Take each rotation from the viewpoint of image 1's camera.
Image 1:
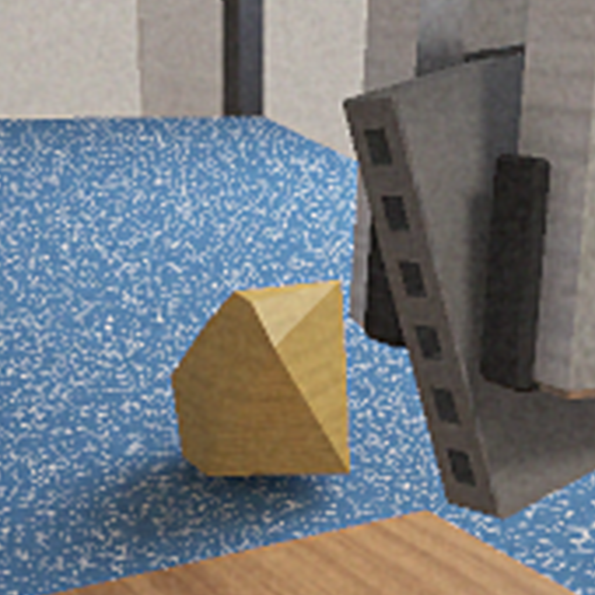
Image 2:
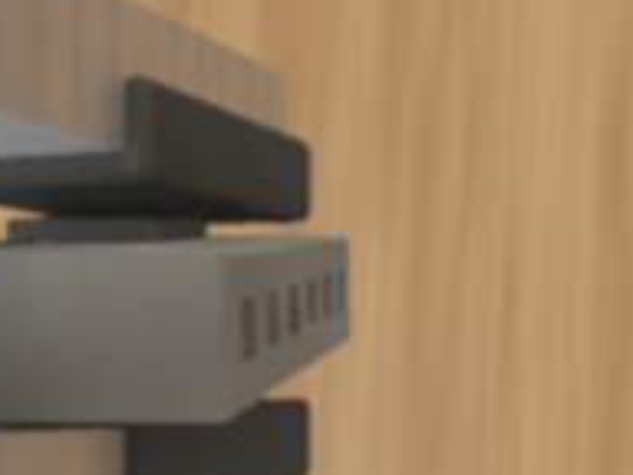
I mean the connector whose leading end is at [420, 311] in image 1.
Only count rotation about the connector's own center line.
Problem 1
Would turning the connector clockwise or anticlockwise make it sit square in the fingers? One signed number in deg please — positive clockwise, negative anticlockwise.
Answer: 8
